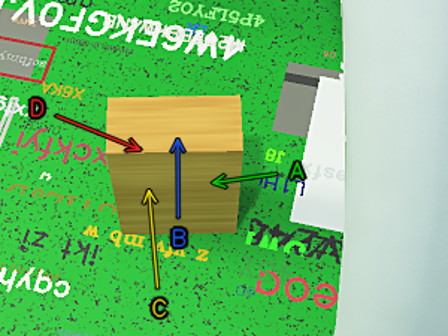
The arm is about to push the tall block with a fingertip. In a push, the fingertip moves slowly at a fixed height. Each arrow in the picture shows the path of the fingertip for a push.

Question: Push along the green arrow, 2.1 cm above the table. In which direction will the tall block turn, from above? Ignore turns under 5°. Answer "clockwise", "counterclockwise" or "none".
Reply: none

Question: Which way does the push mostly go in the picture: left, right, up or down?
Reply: left

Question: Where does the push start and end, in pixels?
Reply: From (276, 173) to (213, 182)
